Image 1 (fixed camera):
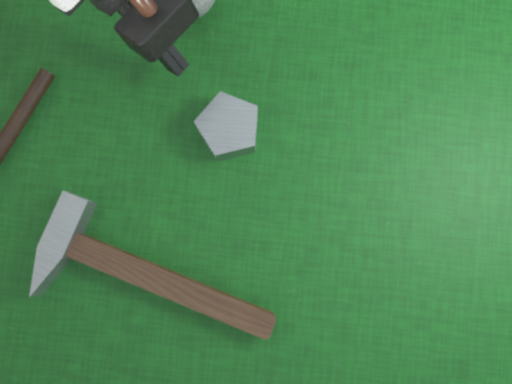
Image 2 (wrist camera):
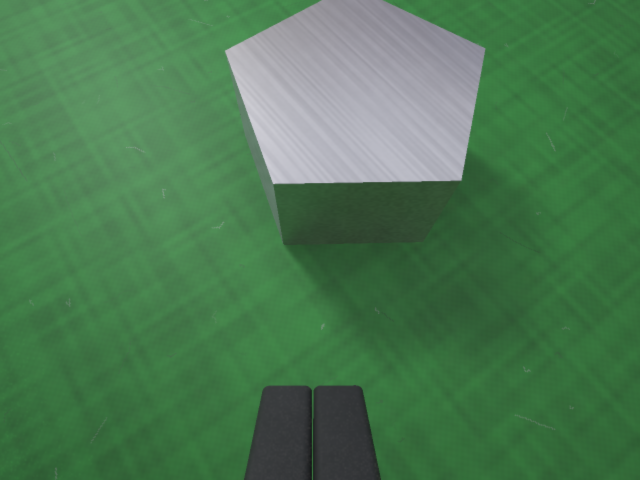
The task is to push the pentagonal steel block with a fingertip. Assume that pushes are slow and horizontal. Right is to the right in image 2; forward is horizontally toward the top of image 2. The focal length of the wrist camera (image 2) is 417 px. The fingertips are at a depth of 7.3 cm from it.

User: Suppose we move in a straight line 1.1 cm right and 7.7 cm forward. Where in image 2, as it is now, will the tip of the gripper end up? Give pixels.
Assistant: [358, 97]

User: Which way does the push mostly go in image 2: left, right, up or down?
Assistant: up

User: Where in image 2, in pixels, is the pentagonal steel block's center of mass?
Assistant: [352, 127]

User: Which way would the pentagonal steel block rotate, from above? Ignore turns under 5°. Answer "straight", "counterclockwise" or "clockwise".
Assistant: straight
